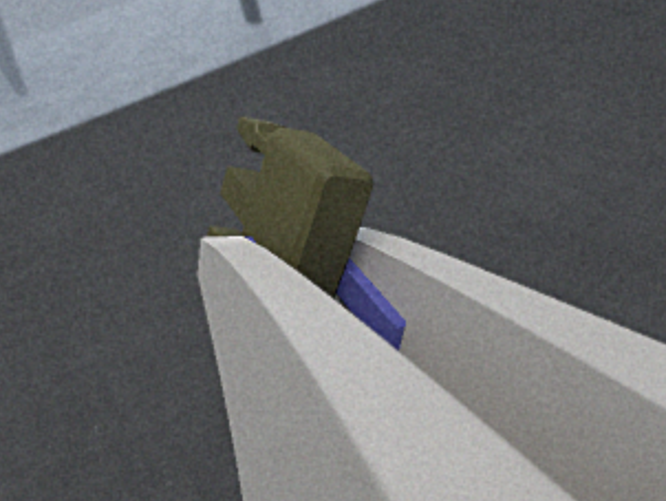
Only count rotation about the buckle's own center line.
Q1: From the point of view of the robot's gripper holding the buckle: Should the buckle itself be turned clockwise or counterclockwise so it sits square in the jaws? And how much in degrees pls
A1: counterclockwise, 11°
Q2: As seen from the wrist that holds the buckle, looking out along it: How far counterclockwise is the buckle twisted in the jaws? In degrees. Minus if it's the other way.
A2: -11
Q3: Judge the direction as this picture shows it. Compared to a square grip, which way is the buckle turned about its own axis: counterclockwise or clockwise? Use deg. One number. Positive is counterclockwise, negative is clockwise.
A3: -11
